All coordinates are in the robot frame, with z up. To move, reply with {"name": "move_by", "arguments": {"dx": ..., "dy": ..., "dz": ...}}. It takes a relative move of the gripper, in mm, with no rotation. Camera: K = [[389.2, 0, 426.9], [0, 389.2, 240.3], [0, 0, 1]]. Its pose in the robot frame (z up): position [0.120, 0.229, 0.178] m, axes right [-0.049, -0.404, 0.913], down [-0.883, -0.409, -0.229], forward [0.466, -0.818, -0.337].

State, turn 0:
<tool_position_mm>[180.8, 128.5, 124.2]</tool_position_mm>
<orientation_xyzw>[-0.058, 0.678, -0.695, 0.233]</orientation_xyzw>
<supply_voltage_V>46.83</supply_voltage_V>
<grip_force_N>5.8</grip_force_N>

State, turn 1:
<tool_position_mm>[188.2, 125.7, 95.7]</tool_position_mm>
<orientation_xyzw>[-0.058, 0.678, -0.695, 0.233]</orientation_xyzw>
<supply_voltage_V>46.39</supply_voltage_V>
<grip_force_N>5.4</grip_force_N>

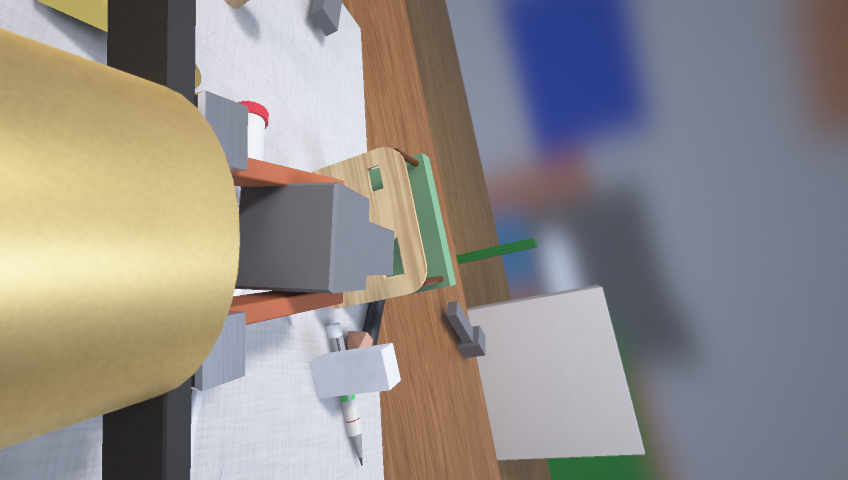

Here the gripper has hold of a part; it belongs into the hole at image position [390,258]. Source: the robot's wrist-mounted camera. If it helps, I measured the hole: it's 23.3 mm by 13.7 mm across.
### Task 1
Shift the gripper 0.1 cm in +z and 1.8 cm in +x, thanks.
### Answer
{"name": "move_by", "arguments": {"dx": 18.0, "dy": 0.0, "dz": 1.0}}

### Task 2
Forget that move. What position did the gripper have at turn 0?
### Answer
[180.8, 128.5, 124.2]
